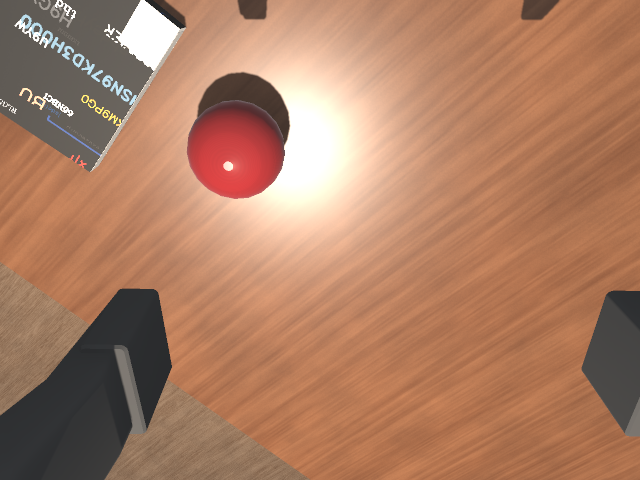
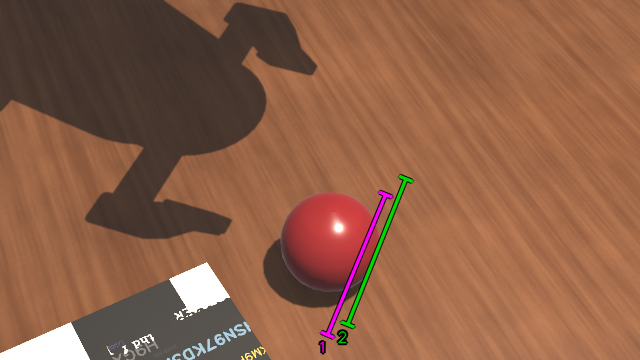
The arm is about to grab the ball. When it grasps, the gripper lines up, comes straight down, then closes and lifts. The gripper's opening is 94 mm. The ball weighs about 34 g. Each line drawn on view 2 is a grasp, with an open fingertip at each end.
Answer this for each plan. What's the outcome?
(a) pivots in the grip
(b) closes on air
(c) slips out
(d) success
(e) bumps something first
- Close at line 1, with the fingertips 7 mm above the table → d
